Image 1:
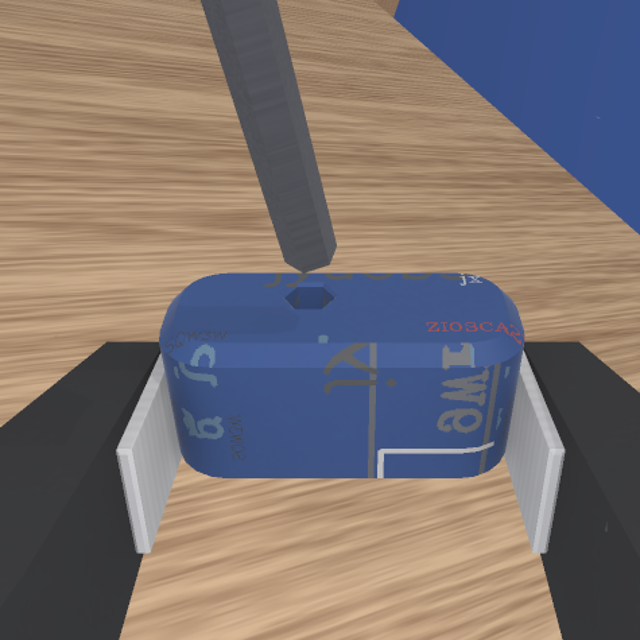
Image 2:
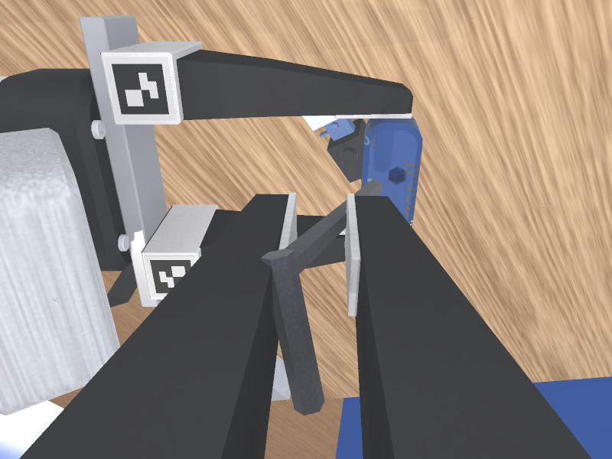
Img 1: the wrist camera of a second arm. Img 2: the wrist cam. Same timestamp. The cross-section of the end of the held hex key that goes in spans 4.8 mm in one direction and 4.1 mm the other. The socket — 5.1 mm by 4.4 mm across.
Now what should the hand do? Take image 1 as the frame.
Swing the held hex key's tail end 11° right and 12° away from the camera, pivoting on its tip. Roll it 14° clockwise, as seen from its tail end. Shift the held hex key 6.3 mm away from the camera. Then push it straight in.
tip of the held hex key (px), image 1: (311, 256)
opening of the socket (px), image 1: (309, 295)
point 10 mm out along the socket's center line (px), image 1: (305, 201)
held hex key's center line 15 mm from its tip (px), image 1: (267, 100)
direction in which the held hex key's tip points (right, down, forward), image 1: [0.17, 0.60, 0.78]
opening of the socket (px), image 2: (397, 175)
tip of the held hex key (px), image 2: (374, 187)
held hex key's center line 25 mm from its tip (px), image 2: (350, 208)
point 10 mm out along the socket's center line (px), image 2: (399, 189)
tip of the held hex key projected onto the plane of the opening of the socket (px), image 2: (374, 177)
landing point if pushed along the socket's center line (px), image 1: (314, 330)
